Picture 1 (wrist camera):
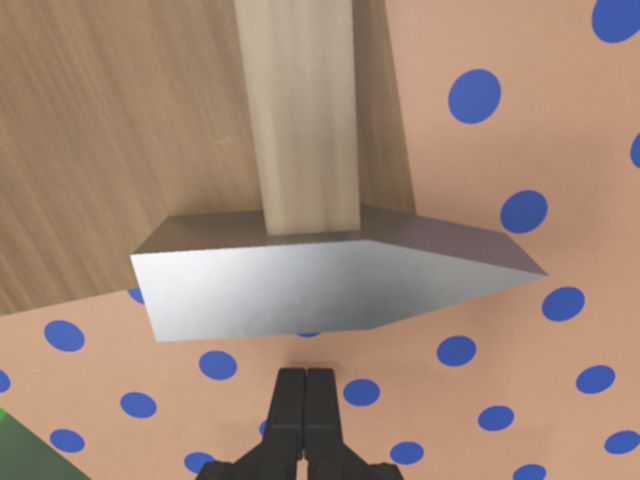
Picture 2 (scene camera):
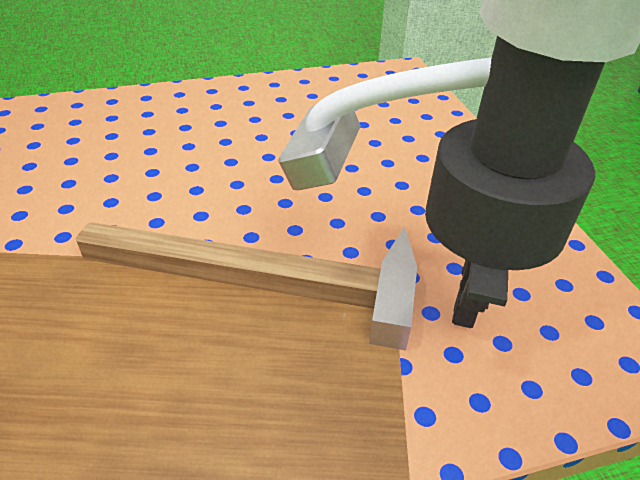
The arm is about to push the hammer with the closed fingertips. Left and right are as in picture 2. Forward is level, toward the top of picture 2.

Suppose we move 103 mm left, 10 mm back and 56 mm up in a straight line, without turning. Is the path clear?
No
